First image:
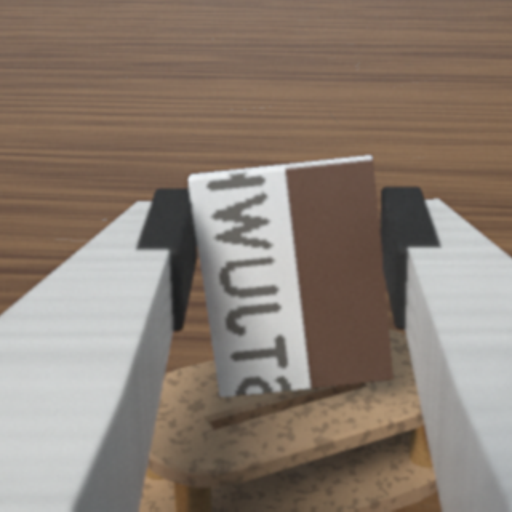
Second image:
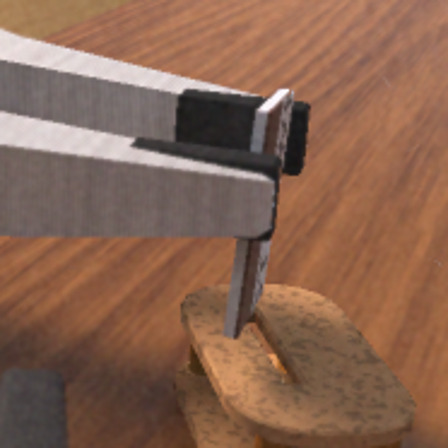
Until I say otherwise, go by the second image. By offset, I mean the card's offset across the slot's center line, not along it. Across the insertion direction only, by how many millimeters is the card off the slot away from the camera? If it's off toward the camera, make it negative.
-1.7 mm
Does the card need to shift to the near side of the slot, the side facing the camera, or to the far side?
far
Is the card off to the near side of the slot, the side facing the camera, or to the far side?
near
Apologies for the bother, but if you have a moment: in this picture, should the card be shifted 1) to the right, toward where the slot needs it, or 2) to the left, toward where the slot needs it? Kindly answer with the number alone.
1
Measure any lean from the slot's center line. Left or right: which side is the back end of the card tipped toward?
Right
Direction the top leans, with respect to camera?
Away from the camera.
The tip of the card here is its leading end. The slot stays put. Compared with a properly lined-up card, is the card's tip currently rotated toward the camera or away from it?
The tip is rotated 6° toward the camera.
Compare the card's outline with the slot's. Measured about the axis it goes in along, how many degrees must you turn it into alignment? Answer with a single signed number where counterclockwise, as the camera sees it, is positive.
+25 degrees
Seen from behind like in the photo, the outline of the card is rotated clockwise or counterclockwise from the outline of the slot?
clockwise
